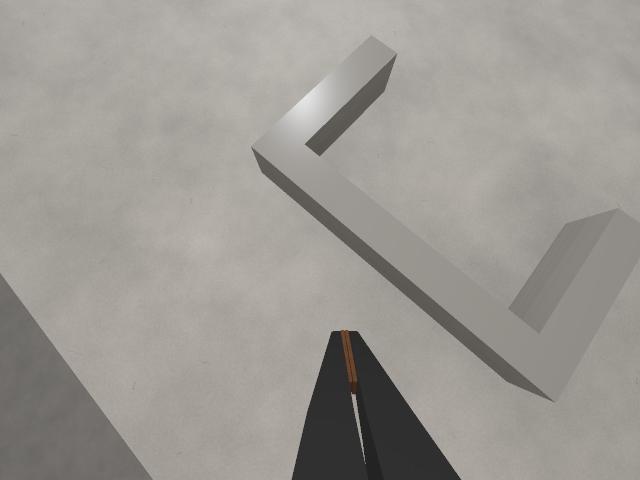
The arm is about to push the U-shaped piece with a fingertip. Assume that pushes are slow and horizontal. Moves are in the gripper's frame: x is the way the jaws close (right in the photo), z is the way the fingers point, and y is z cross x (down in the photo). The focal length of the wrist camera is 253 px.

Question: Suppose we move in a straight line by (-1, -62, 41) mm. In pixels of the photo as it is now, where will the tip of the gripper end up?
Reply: (337, 172)

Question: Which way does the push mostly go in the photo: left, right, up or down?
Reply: up

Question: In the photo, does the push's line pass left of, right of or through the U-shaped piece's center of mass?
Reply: Left of it

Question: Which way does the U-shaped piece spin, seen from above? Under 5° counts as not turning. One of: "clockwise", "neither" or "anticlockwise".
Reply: clockwise
